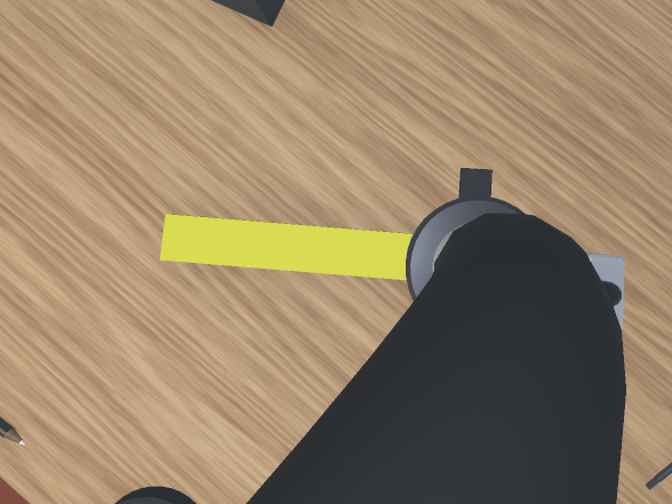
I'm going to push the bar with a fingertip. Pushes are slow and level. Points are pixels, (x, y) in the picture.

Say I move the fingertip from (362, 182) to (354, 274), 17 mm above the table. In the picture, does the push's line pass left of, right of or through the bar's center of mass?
Right of it

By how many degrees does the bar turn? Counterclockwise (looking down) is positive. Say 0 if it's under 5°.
-20
